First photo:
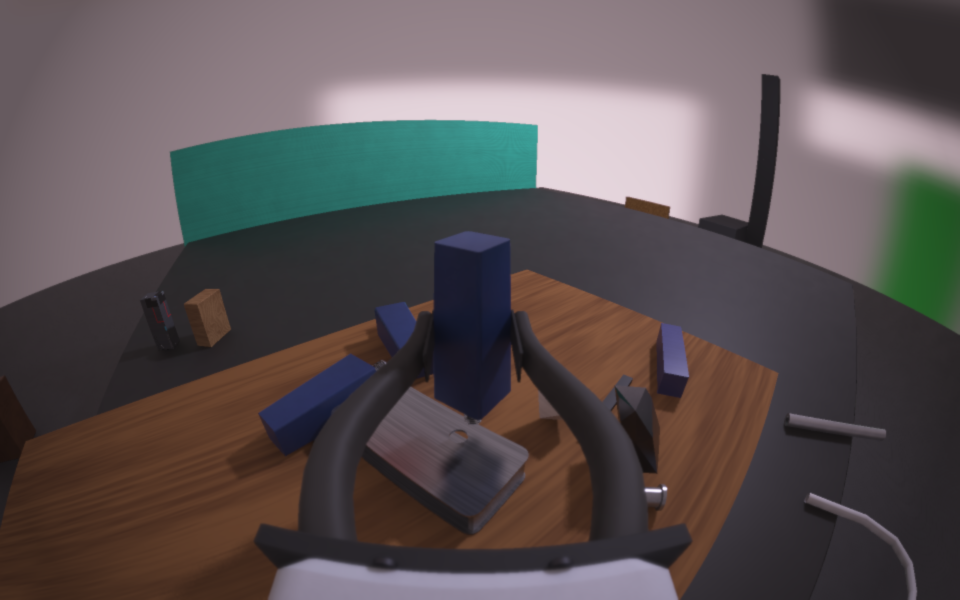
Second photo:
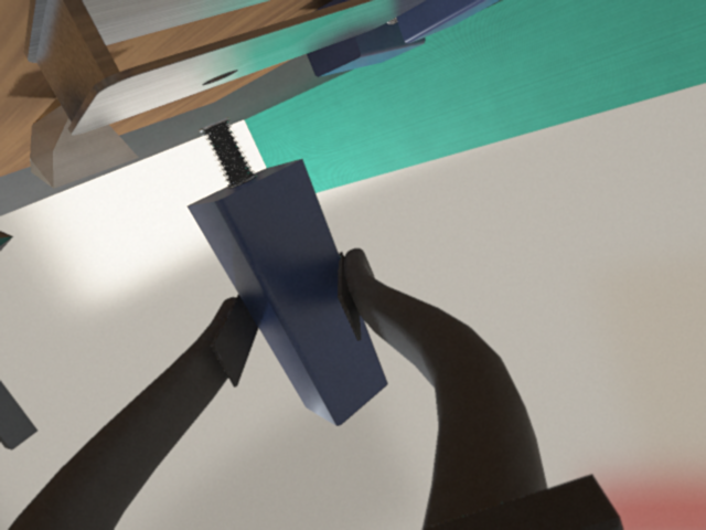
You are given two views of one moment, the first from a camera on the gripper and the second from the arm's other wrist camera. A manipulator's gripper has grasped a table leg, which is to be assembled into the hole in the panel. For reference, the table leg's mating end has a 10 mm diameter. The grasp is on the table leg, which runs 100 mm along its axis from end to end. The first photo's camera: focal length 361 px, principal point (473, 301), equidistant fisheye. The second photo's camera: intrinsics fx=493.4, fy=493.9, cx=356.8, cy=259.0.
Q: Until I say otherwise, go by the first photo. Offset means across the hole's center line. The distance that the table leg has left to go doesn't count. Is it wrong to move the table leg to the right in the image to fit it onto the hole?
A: Yes
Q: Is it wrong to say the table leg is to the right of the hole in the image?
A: No
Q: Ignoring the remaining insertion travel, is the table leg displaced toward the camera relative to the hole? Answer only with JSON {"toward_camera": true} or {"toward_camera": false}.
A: {"toward_camera": false}
